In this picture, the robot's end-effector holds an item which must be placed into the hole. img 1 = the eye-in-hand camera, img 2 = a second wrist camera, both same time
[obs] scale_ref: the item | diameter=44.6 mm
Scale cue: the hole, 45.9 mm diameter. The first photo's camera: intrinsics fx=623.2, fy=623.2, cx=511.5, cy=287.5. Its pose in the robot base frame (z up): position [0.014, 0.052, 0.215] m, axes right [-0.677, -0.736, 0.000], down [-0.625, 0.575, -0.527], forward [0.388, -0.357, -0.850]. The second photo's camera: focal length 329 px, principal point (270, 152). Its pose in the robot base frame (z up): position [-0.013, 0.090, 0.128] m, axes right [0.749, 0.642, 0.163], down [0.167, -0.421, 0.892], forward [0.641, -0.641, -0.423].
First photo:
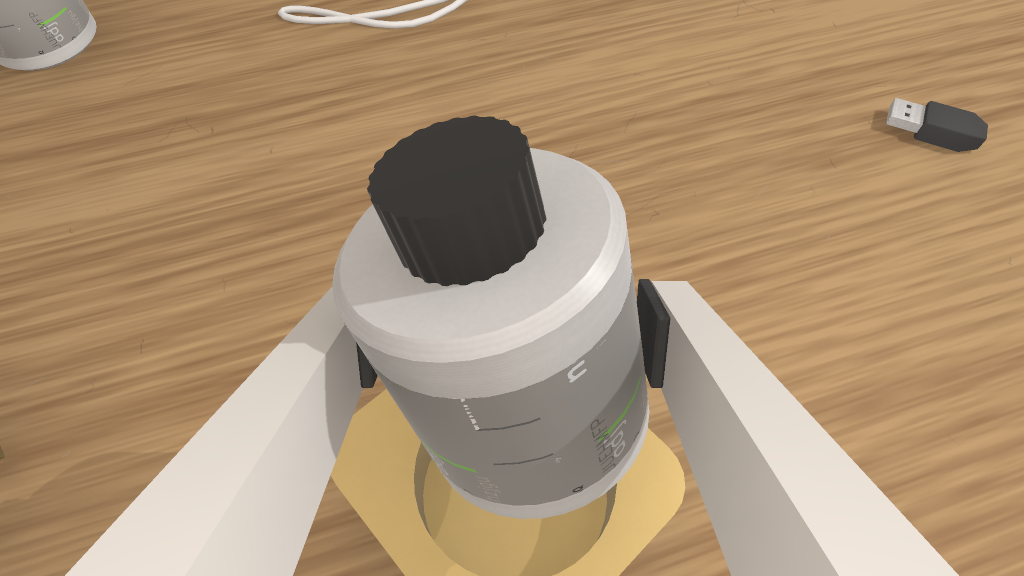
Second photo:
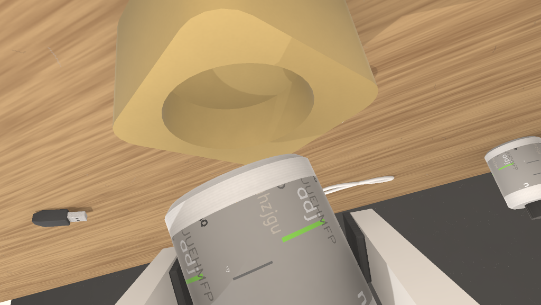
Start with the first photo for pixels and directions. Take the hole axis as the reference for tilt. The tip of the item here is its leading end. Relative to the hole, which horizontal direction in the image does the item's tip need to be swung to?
Left

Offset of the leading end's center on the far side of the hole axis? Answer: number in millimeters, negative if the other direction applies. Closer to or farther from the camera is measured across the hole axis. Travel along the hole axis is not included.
6.1

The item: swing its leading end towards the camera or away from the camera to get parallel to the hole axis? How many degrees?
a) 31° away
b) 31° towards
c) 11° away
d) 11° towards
c

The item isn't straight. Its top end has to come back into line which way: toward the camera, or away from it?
toward

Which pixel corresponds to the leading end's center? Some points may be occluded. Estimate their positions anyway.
(538, 415)

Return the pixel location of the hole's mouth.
(515, 471)

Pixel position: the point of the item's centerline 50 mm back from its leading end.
(473, 237)

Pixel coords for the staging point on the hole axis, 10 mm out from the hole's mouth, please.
(515, 458)

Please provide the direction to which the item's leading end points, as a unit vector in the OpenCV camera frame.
[0.22, 0.67, 0.71]

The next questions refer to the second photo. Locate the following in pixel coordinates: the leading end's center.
(237, 184)

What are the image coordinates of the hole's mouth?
(240, 114)

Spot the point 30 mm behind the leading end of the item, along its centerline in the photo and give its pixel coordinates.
(277, 284)

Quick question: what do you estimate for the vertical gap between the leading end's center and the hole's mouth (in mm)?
20.1 mm

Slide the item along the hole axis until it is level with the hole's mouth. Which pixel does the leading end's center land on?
(229, 126)

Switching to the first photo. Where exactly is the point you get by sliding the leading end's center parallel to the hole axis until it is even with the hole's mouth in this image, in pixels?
(535, 446)

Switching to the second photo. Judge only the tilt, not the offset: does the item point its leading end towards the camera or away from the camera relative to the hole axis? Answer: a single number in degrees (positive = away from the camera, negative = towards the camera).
-10
